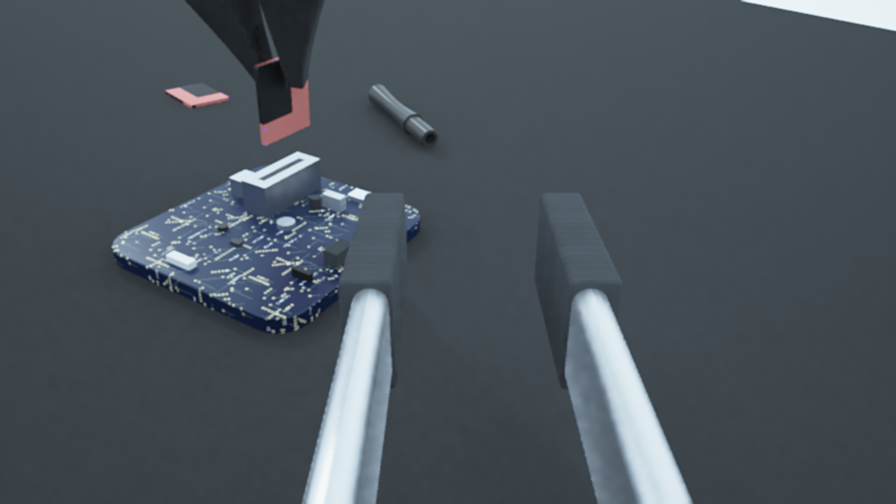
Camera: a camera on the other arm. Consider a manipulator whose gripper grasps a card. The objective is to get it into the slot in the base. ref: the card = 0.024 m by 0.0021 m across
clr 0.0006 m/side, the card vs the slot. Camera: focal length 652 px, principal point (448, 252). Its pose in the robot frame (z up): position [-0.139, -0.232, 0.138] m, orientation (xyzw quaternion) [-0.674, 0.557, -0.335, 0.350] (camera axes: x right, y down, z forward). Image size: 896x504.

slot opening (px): (282, 169)
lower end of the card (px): (286, 134)
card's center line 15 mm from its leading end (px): (284, 99)
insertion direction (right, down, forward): [-0.06, 0.85, 0.53]
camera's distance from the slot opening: 27.8 cm
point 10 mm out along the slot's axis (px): (280, 146)
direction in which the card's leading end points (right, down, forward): [-0.09, 0.78, 0.62]
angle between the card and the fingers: 21 deg
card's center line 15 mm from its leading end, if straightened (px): (283, 98)
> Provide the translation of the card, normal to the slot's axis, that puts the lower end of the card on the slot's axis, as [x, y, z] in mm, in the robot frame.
[-1.5, 2.4, 0.0]
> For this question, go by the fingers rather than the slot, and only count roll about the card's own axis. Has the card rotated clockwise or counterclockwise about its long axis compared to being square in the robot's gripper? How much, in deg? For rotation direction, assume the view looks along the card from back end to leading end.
26 deg clockwise
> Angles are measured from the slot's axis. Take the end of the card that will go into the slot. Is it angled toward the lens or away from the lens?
Away from the lens
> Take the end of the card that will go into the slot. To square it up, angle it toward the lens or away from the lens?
Toward the lens
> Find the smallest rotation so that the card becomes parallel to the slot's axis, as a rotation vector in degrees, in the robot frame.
[-2, 6, 0]
